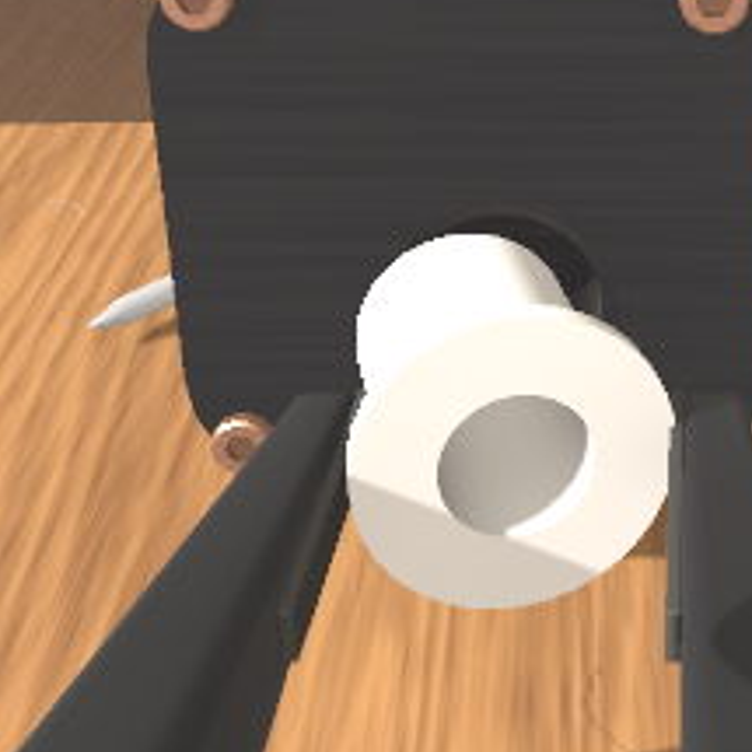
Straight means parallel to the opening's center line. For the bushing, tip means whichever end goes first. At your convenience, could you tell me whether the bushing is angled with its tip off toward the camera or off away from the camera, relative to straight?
Away
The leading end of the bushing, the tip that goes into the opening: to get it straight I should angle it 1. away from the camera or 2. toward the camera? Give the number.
2
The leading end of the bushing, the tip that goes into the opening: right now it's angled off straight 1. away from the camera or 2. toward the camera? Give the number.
1
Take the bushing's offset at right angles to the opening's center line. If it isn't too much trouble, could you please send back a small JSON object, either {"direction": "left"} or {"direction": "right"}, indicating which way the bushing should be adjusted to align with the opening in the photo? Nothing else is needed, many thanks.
{"direction": "right"}
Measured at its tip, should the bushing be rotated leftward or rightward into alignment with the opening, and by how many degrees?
Rightward, 16°
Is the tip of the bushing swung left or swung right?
It's swung left.
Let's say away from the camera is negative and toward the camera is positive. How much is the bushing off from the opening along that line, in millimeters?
+6.0 mm
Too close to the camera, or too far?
Too close.
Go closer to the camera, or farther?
Farther.
